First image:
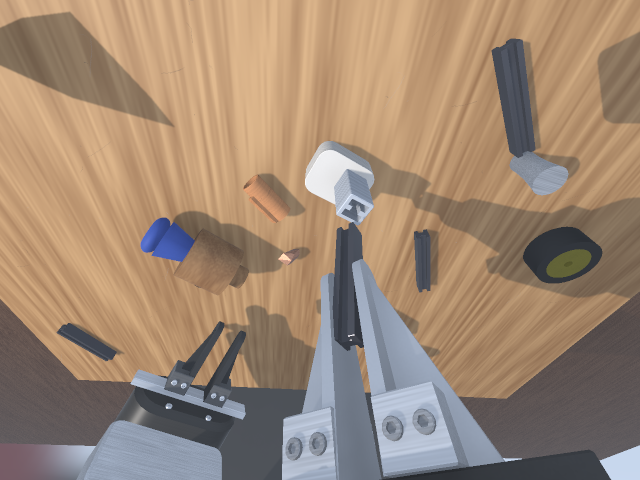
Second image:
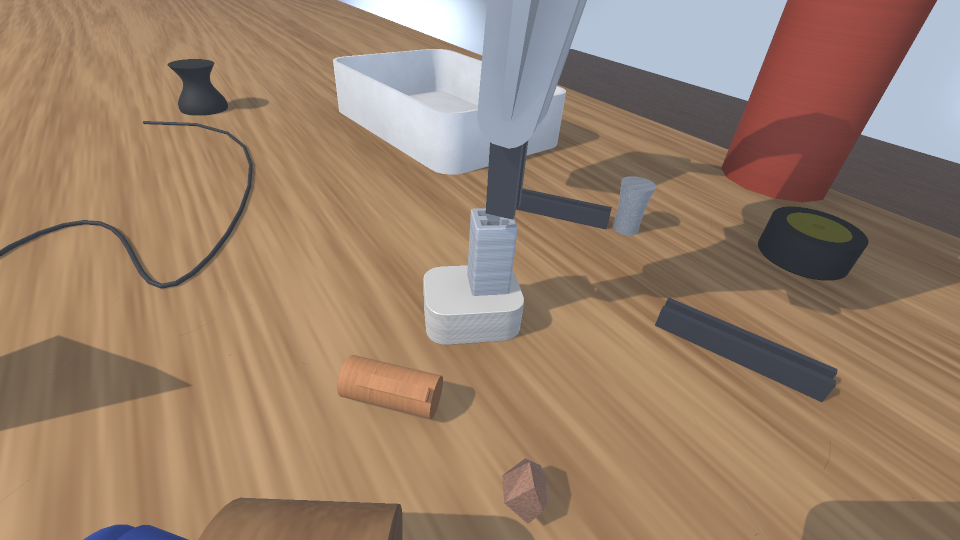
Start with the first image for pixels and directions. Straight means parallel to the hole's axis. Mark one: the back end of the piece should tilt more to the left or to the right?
right
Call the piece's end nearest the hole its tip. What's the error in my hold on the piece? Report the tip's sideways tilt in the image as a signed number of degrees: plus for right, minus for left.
5°
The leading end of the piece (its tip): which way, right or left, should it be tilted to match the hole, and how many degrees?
Left, 5°
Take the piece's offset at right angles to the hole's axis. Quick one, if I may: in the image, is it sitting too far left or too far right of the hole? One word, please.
left
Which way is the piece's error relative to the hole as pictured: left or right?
Left
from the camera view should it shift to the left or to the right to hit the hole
to the right
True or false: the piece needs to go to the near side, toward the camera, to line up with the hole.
True
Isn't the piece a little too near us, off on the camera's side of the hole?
No
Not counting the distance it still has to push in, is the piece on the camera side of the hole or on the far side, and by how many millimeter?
On the far side, 7 mm.
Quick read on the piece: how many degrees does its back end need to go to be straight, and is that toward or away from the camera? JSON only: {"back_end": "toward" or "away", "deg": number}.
{"back_end": "toward", "deg": 3}
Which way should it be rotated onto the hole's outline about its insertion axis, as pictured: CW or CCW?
CCW
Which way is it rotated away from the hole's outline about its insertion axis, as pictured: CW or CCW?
CW
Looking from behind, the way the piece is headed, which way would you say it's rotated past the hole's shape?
Clockwise.
